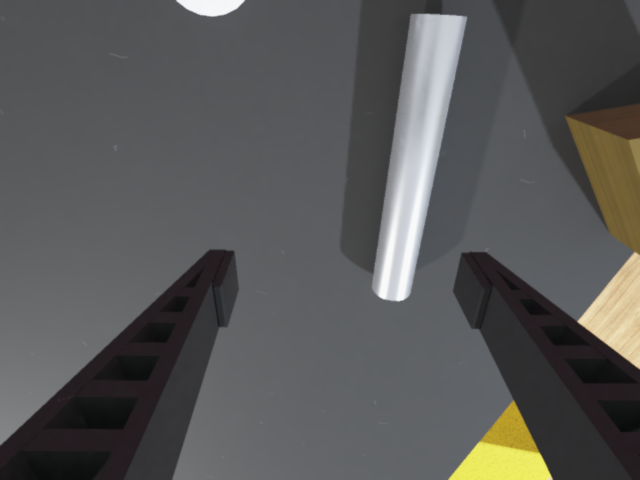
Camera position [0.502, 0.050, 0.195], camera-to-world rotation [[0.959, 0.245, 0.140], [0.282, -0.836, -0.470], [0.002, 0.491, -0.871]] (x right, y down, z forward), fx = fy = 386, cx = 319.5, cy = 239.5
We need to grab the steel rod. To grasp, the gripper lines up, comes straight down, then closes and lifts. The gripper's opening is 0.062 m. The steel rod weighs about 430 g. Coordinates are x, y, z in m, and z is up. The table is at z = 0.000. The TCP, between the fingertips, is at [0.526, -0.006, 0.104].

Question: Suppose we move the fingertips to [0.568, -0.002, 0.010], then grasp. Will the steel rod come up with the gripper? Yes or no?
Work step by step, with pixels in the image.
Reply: Open fingertips: [354, 178] and [477, 179]
Their height above the table: 0.010 m
Way in: clear.
The fingers overlap it by 0.013 m from their tips.
Width at the pads: 0.022 m
Once gripped, the pads press on it head-on.
Weight: about 430 g
Center of mass: [410, 176], 0.002 m horizontally from the middle of where it's gripped
The pads can hold that.
Answer: Yes
